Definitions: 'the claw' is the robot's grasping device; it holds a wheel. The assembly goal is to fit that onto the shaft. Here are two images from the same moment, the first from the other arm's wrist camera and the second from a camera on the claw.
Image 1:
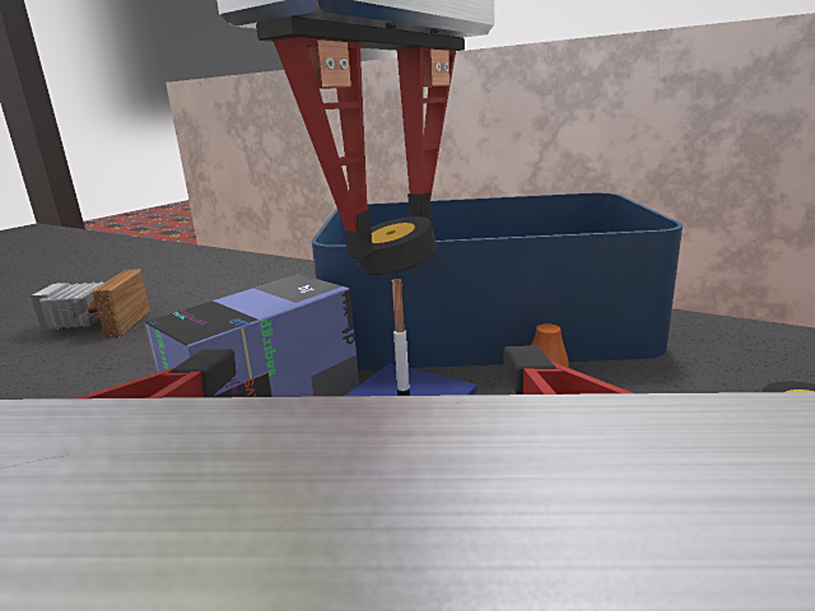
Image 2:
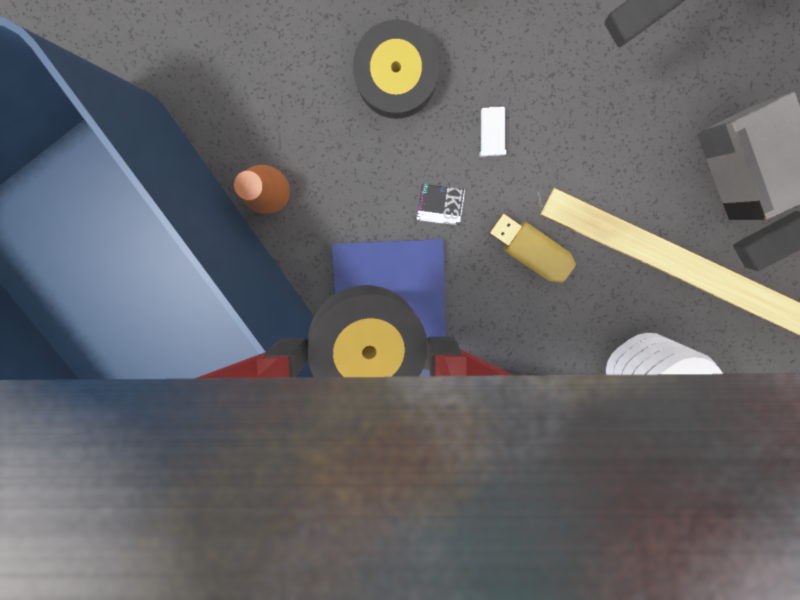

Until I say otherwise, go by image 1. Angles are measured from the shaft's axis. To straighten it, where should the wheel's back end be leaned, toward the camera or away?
It should be leaned away from the camera.
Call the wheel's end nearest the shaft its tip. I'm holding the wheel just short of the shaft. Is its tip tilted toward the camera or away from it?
Away from the camera.
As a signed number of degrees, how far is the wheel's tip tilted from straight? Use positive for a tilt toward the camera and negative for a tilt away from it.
-5°
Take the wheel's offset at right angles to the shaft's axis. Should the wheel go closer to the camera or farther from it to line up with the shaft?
Closer
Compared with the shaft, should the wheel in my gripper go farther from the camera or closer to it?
It should go closer to the camera.
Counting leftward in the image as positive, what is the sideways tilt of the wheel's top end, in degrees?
12°
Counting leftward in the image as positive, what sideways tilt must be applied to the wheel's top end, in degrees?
-12°
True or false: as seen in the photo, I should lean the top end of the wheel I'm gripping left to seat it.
False
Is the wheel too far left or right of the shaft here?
right
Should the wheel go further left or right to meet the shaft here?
left
